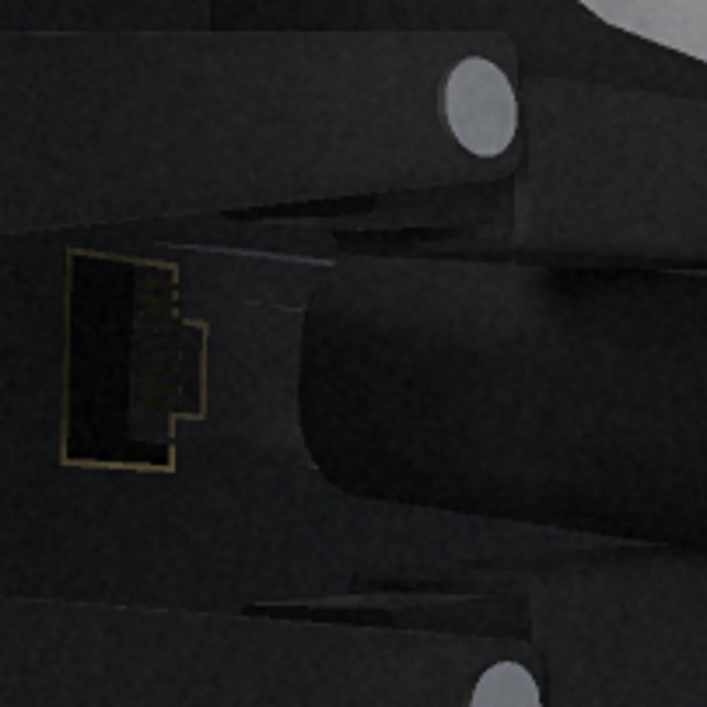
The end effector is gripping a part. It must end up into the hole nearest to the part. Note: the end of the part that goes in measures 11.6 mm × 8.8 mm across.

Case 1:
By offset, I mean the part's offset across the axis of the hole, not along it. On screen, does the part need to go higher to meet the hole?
No
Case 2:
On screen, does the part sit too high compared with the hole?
Yes
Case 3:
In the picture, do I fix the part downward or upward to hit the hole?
Fix it downward in the picture.
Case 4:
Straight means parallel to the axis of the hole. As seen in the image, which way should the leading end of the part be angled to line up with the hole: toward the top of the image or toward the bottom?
bottom
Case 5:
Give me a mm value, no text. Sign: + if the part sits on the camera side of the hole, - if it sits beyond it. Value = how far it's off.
-1.3
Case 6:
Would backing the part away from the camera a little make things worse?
Yes
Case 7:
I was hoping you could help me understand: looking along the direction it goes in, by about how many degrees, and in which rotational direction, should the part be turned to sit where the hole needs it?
5° clockwise
